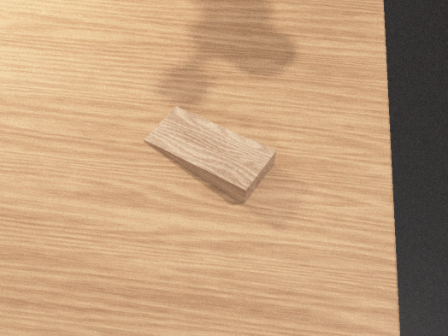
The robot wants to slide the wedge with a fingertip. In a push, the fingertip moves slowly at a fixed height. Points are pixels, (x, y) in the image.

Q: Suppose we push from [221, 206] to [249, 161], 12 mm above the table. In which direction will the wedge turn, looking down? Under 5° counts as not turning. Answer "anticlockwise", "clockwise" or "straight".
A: anticlockwise
